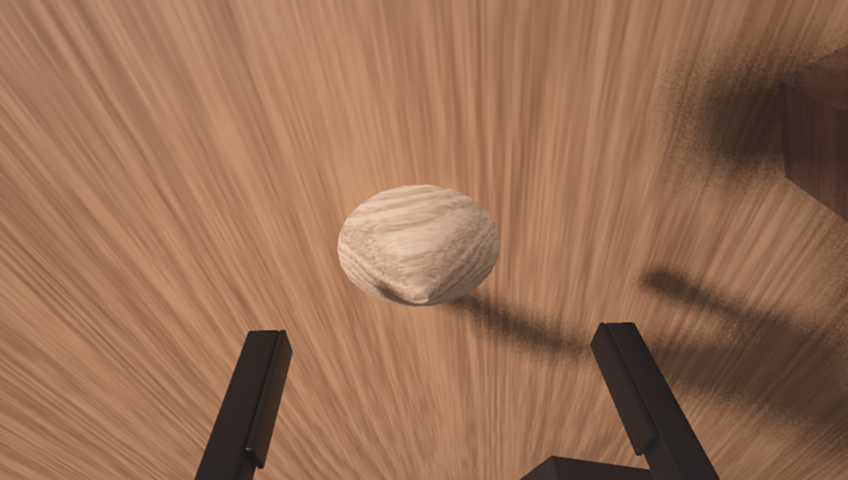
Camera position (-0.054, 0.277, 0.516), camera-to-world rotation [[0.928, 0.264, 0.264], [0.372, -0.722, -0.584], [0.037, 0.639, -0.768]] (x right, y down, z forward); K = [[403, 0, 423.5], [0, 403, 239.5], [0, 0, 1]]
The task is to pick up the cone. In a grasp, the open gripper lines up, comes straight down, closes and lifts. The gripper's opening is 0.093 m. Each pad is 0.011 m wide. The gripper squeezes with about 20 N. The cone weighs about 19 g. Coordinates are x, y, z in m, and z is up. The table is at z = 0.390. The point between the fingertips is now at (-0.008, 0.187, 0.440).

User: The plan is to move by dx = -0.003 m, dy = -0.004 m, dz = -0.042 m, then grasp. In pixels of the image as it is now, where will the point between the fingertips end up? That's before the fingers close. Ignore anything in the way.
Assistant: (425, 253)

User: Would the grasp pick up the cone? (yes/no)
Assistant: no

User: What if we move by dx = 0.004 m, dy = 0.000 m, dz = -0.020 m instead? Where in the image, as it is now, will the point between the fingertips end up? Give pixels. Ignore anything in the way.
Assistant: (449, 291)

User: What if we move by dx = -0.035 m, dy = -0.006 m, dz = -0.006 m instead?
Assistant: (327, 309)

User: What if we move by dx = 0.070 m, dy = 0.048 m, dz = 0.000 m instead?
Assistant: (738, 288)

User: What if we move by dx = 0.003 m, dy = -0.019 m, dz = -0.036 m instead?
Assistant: (425, 292)

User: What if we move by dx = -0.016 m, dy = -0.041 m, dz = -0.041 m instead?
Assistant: (364, 306)

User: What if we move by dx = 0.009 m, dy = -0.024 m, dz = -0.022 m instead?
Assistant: (436, 332)

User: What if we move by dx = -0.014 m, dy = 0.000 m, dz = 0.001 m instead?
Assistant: (401, 329)

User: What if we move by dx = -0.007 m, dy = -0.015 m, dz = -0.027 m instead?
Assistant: (404, 297)
